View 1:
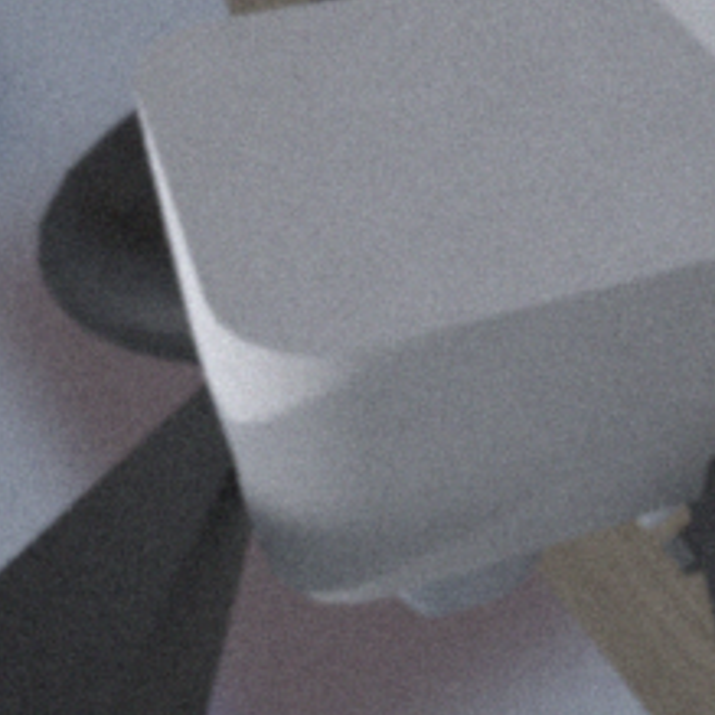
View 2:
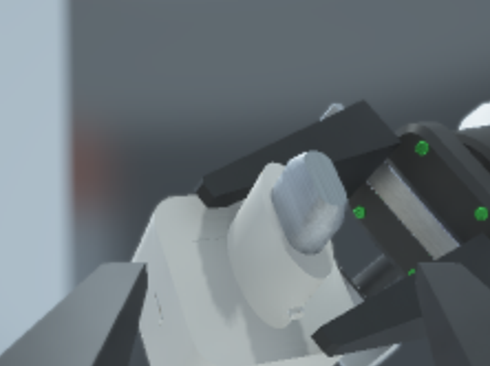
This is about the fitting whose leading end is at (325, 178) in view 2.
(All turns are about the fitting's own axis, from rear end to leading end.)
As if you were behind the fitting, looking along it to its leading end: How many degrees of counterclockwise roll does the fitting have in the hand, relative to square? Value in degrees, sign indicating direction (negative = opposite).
21
